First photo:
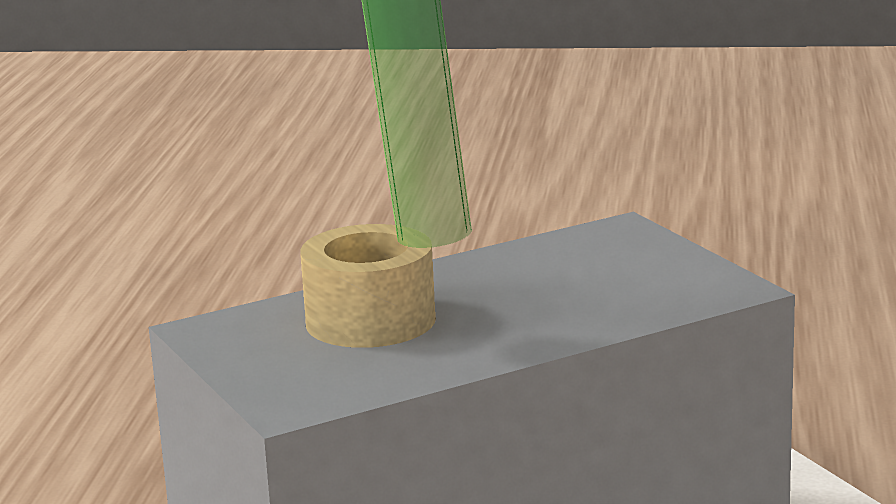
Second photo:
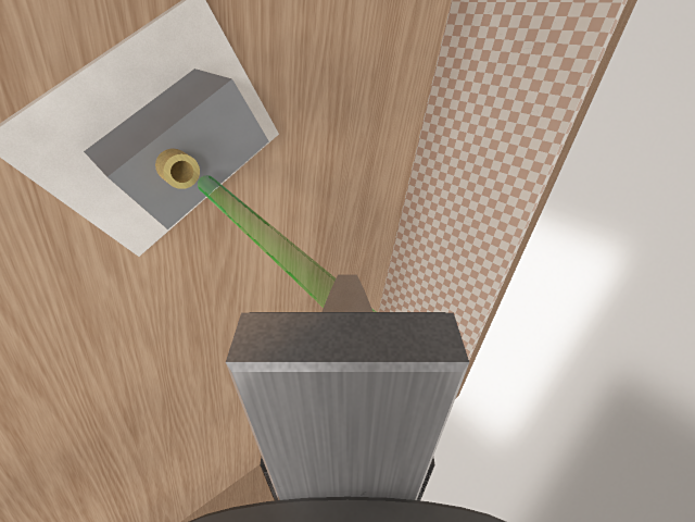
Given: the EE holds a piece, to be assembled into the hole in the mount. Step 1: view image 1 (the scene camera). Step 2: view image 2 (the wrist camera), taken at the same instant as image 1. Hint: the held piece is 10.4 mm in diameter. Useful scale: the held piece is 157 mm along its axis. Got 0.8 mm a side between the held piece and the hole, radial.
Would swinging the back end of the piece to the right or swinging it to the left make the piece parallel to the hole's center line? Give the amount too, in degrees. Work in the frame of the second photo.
right, 5 degrees
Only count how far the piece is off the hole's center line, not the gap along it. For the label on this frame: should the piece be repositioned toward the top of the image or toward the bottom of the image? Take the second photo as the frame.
Top
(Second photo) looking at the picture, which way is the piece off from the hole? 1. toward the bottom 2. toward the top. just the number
1
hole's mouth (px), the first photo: (366,247)
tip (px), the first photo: (434,234)
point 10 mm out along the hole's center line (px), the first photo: (362,181)
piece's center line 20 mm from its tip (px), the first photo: (414,95)
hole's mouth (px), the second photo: (182,171)
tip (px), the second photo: (207,184)
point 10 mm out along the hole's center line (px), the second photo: (190,177)
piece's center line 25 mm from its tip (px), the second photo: (224,199)
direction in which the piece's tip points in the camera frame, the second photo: [-0.62, -0.46, 0.64]
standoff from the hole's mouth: 4.6 mm
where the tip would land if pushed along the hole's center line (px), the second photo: (203,181)
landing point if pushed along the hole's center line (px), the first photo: (436,265)
